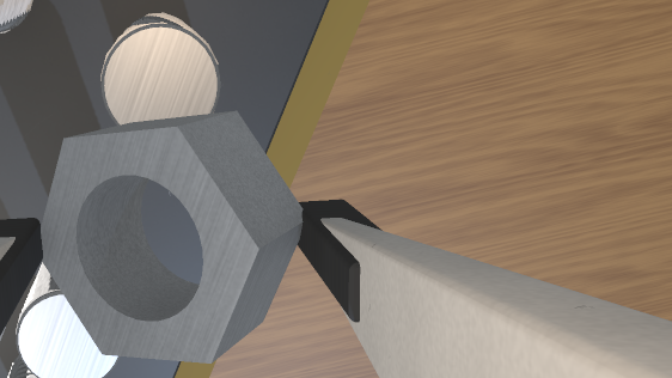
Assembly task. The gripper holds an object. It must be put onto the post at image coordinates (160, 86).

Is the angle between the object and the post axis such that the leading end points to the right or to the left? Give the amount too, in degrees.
right, 32°
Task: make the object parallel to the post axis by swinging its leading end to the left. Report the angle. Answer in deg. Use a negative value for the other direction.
+32
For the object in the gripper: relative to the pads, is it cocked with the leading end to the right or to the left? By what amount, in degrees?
right, 32°
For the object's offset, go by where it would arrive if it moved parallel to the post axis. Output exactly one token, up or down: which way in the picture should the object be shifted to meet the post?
up
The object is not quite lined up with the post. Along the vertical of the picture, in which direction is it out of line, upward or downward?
Downward
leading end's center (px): [197, 220]
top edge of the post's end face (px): [160, 27]
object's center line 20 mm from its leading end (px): [138, 249]
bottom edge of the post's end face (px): [161, 142]
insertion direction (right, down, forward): [-0.03, -0.32, 0.95]
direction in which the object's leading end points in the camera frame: [0.51, -0.28, 0.82]
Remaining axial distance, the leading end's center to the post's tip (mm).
Can't tell exactly from nearly end-on: roughly 1 to 17 mm. A look from the side would settle it.
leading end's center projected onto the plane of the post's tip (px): [193, 202]
